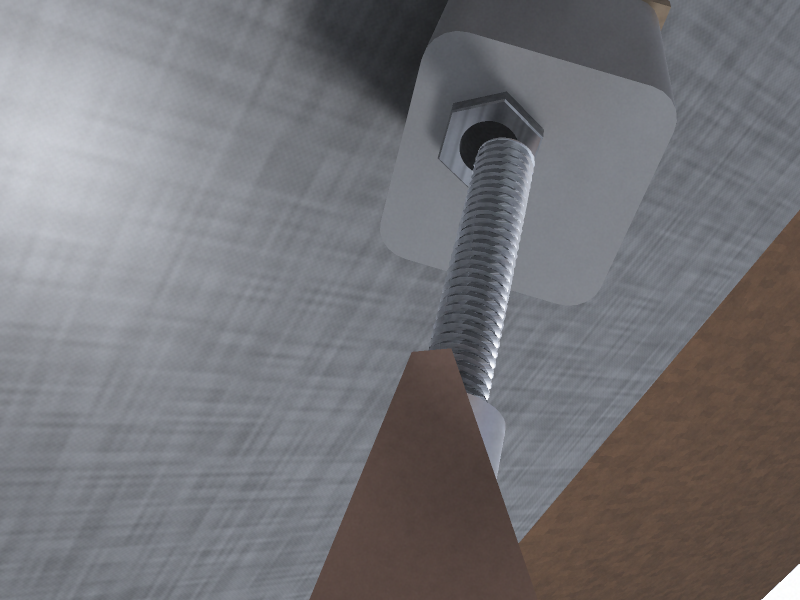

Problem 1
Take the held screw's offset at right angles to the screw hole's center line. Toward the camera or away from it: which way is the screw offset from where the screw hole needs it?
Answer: Toward

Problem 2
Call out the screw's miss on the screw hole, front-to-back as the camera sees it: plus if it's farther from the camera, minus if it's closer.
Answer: -2.5 mm

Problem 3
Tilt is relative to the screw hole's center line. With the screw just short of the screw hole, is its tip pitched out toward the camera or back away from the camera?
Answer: Out toward the camera

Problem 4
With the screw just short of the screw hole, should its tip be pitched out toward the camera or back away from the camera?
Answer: Back away from the camera

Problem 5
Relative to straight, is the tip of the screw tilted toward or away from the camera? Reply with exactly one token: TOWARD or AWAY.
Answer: TOWARD

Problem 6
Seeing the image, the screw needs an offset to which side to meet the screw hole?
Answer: The left

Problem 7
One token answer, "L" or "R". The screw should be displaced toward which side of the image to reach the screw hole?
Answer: L
